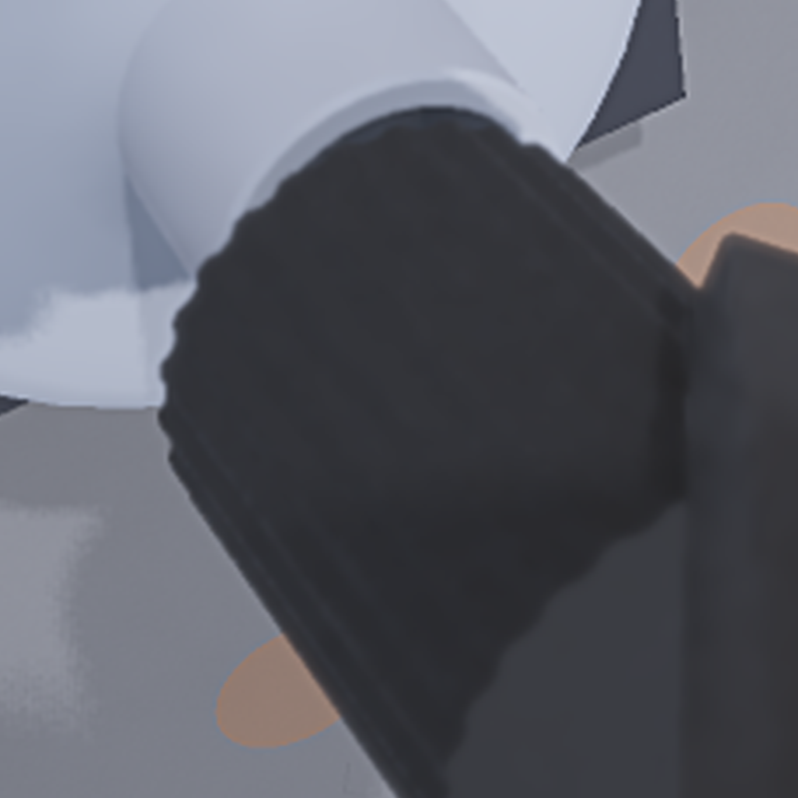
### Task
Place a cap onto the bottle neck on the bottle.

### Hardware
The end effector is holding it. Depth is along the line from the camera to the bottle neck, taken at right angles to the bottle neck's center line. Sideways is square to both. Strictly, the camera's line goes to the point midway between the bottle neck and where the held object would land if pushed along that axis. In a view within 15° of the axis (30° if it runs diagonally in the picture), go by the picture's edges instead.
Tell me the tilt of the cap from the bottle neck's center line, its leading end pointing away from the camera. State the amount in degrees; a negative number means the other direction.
4.0
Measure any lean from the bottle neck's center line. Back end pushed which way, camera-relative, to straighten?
Away from the camera.
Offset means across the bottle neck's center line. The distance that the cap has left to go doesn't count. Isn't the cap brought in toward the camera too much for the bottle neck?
No
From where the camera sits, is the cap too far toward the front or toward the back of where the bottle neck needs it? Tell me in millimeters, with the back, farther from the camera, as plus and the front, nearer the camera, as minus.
+1 mm
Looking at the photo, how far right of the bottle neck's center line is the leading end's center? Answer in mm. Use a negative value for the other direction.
-4
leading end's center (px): (396, 351)
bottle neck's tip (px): (399, 243)
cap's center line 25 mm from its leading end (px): (632, 626)
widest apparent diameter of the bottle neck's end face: 369 px
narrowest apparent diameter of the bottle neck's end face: 268 px
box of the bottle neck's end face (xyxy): [226, 79, 561, 389]
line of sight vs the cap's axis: 43.2°
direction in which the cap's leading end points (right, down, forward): [-0.53, -0.61, 0.59]
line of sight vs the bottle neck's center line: 44.9°
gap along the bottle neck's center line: 6 mm
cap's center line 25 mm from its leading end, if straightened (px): (618, 662)
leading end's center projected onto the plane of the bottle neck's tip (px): (352, 289)
